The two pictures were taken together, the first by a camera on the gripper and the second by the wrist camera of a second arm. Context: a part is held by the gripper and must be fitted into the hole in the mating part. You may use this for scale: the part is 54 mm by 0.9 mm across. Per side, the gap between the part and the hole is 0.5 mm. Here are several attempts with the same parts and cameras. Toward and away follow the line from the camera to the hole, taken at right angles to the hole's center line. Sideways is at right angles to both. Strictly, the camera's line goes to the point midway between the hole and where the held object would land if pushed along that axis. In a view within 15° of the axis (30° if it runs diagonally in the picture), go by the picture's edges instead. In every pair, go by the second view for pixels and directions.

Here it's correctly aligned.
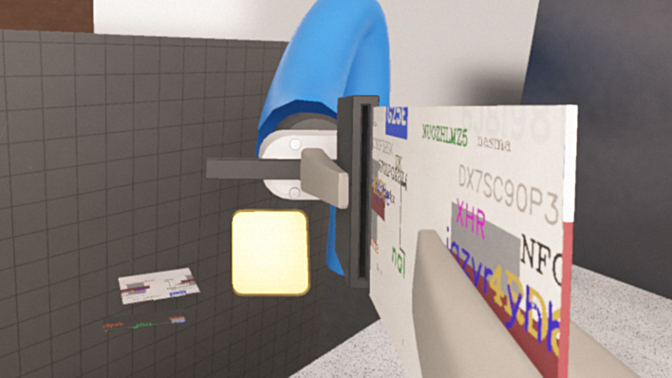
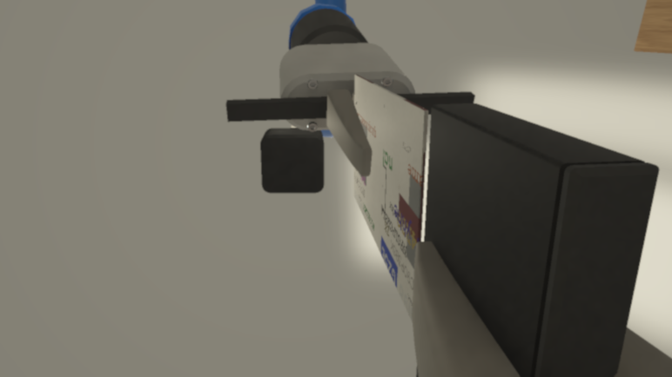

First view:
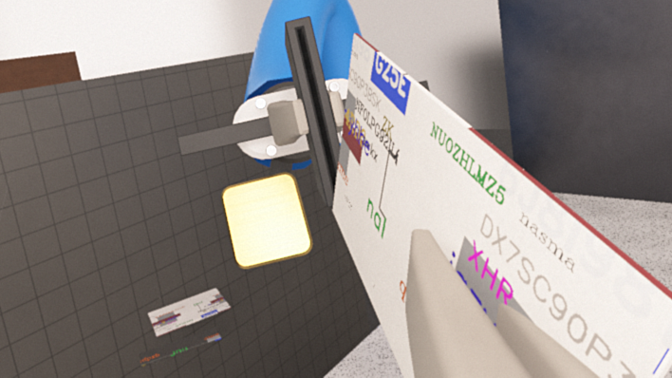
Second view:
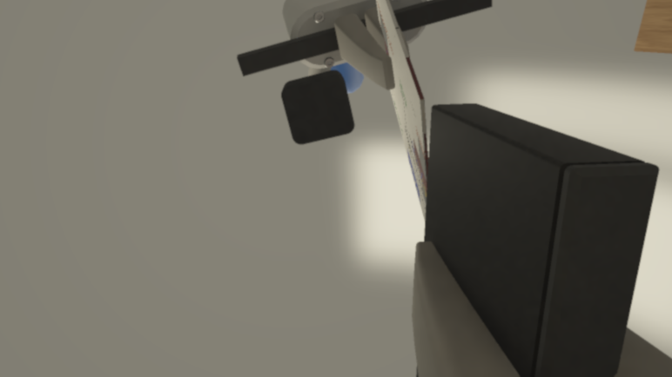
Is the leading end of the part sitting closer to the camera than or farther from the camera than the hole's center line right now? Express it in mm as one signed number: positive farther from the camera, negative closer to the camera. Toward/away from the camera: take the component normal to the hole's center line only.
-3.0
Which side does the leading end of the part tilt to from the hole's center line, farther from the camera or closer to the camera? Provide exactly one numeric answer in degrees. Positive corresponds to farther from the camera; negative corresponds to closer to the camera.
+20
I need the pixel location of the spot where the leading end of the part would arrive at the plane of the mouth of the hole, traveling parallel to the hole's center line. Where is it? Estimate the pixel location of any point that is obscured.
(465, 223)

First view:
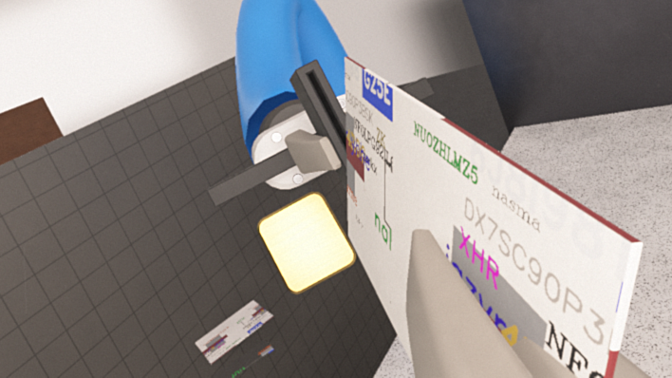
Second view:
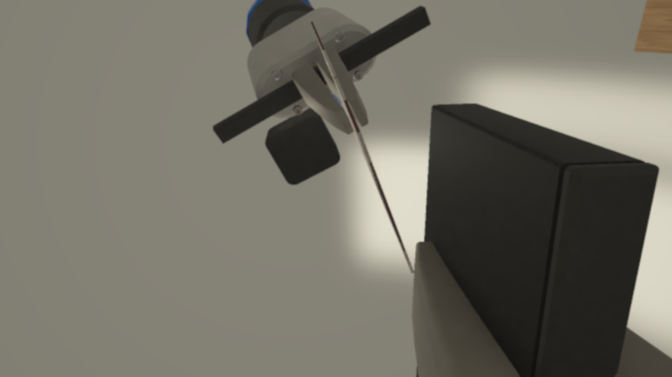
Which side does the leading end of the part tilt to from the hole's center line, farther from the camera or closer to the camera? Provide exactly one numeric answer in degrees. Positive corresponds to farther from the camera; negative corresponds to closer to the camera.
+17
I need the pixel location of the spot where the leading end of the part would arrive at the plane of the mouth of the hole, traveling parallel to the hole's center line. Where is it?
(422, 265)

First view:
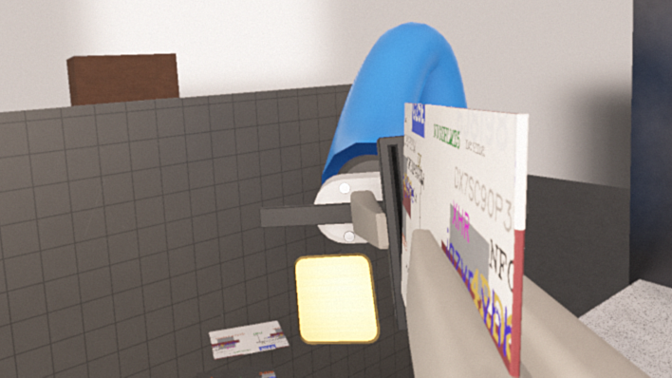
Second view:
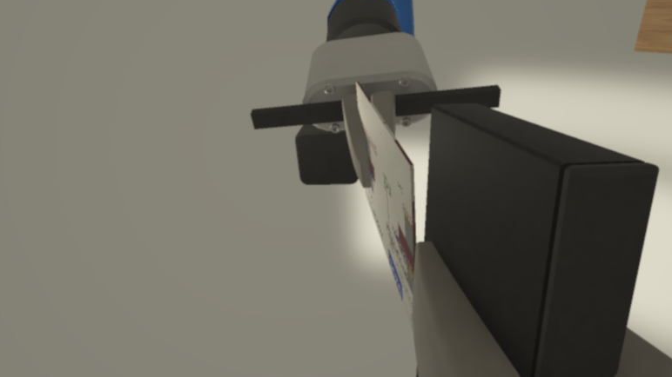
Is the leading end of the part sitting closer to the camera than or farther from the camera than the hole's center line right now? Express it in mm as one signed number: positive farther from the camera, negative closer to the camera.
+11.1
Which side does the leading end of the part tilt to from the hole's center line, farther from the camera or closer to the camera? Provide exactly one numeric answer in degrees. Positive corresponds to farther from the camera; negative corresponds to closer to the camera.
+5
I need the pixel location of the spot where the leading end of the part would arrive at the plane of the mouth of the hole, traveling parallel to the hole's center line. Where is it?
(444, 310)

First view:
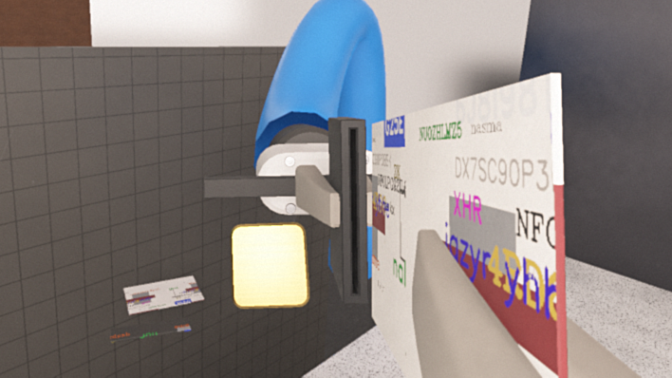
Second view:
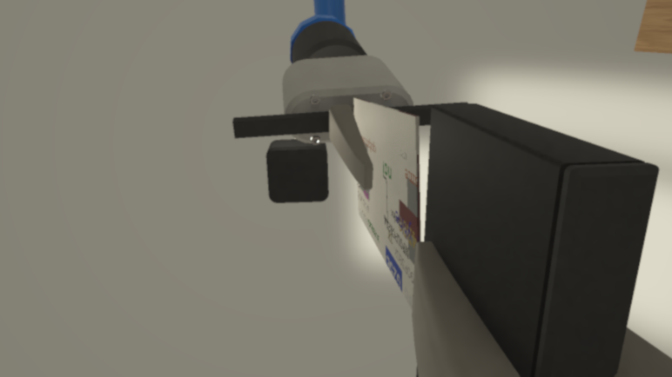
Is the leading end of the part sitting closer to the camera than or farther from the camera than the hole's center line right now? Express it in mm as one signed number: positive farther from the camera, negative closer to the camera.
+3.6
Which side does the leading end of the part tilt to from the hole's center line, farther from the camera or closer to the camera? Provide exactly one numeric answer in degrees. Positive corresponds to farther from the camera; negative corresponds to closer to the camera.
-4
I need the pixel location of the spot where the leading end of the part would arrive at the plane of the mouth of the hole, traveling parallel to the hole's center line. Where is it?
(452, 269)
